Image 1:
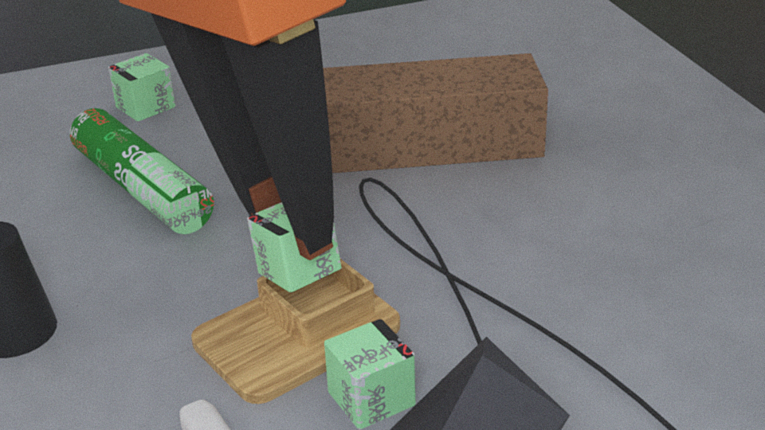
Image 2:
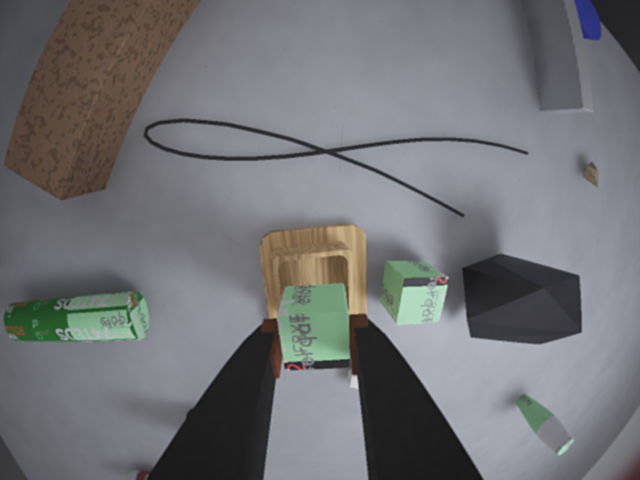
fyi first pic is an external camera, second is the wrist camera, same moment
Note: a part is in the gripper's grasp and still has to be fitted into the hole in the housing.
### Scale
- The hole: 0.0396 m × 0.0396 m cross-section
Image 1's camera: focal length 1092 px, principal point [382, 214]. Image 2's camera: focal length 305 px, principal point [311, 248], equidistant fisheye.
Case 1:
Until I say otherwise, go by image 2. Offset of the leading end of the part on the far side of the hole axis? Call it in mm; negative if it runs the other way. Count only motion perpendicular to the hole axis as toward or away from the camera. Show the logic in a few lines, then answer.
Image 2: leading end at [316, 310], hole at [315, 290]
Image 1: leading end at [299, 270], hole at [314, 282]
Let g be the gap along the axis, d the offset away from image 2's camera, and s the offset to the right in image 2
s ≈ -3.1 mm
In image 2 it looks 10.8 mm out along the axis: 0.43 g + 0.9 d + 0.02 s = 10.8
In image 1 it looks 6.8 mm out along the axis: 0.8 g - 0.42 d - 0.43 s = 6.8
Solving: g = 10.5 mm, d = 7.0 mm
Answer: 7.0
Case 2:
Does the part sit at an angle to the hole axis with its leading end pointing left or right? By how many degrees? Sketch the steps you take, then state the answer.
Leading end at [316, 310]
30 mm back along its center line: [315, 341]
If it were straight, that would be at [325, 340]
The difference has a component of 10.2 px left
At about 2.15 px/mm, that's 10.2 / 2.15 = 4.7 mm
Its tail end leans asin(4.7 / 30) = 9° that way, so its leading end points right
Answer: 9 degrees right
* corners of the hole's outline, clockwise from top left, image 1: [261, 279], [324, 250], [368, 285], [304, 316]
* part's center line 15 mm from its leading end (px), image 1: [294, 244]
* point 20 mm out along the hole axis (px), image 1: [312, 251]
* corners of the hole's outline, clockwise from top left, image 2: [276, 261], [347, 254], [349, 315], [284, 324]
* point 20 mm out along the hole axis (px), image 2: [320, 306]
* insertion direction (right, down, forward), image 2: [-0.13, -0.28, 0.95]
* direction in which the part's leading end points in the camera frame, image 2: [0.03, -0.29, 0.96]
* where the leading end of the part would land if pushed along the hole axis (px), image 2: [313, 302]
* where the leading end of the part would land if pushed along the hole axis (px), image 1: [301, 286]
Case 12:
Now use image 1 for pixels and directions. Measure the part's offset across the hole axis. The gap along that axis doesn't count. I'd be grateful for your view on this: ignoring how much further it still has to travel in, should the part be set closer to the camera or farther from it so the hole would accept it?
farther
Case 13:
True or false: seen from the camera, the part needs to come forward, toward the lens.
False
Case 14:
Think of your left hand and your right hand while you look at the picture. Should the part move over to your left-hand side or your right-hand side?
It should move over to the right-hand side.
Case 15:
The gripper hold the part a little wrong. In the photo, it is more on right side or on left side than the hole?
Left side
